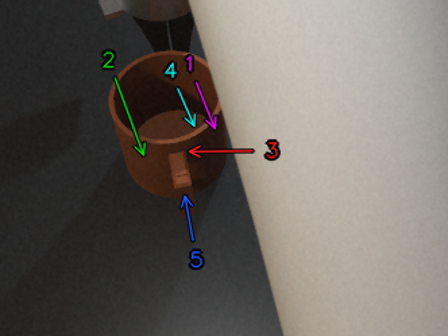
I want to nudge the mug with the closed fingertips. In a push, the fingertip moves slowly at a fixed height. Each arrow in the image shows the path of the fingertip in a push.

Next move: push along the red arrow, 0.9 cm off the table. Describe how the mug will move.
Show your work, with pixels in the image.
The push goes from (252, 150) to (189, 151).
In the image, it goes mostly left.
The center of mass is at (173, 135). Projected to the push's height, it's at (176, 151).
The push's line passes through the center of mass.
Pushing left, through the center of mass, slides it with almost no turn.
Answer: It slides along with almost no turn.
